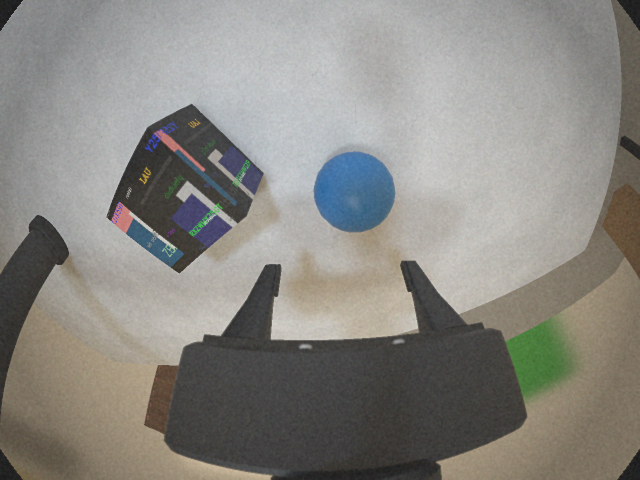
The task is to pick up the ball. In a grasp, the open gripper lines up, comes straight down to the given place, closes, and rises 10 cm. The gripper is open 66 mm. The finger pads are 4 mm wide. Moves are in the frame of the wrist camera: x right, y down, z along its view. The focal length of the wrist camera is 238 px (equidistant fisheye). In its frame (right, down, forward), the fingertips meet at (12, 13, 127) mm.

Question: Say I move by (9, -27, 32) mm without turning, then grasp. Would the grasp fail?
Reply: Yes

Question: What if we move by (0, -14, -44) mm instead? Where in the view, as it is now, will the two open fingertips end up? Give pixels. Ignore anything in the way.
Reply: (261, 241) and (437, 237)

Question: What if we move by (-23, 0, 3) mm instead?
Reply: (242, 264) and (359, 262)
